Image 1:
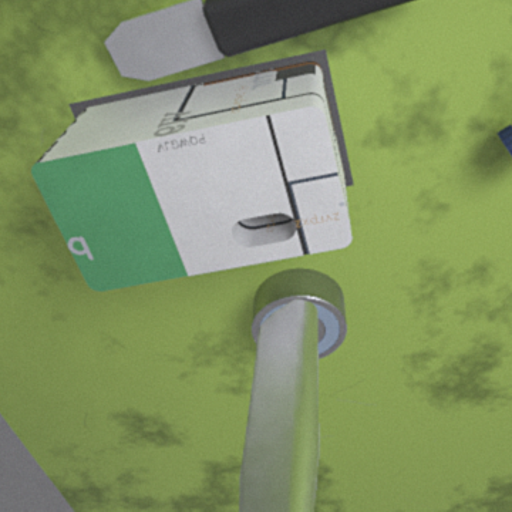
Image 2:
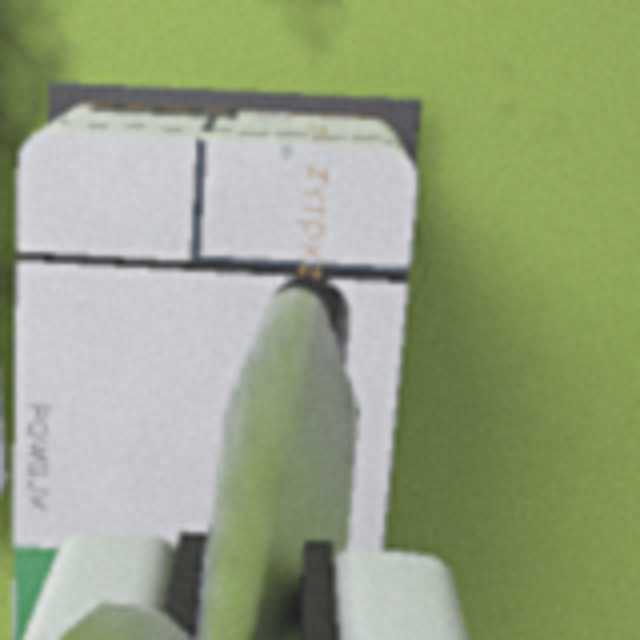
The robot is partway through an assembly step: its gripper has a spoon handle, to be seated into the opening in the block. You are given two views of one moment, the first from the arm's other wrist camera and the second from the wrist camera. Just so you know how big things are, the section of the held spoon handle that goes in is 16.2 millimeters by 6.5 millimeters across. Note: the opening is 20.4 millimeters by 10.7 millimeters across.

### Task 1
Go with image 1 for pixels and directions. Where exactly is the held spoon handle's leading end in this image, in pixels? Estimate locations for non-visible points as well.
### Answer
(288, 310)

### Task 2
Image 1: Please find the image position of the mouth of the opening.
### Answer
(264, 230)

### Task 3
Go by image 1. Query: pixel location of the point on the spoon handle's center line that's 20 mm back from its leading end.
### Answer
(285, 370)

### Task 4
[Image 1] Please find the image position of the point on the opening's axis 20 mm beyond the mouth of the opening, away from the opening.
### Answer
(259, 270)

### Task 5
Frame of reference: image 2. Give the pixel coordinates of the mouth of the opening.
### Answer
(305, 355)

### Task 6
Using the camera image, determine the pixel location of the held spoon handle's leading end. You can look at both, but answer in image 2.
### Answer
(312, 357)

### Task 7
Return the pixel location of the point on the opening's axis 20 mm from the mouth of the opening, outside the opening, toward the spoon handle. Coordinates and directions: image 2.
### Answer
(306, 395)

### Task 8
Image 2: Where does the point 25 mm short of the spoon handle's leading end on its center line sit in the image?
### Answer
(298, 421)

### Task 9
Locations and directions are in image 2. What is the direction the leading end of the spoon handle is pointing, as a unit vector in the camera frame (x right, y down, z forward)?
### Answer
[0.14, -0.32, 0.94]

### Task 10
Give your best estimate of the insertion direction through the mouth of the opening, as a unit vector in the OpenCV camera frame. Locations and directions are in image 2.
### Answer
[0.08, -0.33, 0.94]

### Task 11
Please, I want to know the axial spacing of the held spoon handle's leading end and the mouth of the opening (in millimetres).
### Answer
39

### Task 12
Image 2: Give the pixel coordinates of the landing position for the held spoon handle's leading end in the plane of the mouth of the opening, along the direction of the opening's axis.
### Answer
(309, 285)

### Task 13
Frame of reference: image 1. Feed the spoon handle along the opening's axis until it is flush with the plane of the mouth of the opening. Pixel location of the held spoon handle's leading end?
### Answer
(292, 224)

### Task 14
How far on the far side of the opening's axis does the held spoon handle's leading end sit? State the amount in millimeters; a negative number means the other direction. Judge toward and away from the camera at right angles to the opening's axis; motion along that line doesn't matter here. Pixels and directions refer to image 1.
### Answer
-3

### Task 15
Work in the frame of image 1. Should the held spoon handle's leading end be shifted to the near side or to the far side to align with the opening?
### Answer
Far side

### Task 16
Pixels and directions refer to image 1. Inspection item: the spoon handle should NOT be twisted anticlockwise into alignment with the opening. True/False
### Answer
True

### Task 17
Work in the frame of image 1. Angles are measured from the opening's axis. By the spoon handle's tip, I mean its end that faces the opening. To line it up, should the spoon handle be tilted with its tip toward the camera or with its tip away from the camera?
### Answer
Tilt it 3.2° with its tip toward the camera.

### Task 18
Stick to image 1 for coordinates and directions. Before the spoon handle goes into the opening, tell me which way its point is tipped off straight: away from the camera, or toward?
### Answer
Away

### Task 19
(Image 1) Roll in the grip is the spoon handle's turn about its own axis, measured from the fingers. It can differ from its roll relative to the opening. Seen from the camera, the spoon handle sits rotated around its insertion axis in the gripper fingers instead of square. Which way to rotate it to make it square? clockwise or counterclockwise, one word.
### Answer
clockwise

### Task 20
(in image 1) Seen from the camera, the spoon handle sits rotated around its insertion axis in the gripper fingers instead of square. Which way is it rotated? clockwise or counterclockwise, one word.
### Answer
counterclockwise

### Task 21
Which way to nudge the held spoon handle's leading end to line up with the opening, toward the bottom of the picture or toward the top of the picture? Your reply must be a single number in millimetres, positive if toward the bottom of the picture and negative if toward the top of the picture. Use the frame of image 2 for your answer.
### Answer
9

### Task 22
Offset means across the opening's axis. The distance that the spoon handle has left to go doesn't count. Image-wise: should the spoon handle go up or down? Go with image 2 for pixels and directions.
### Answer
Down
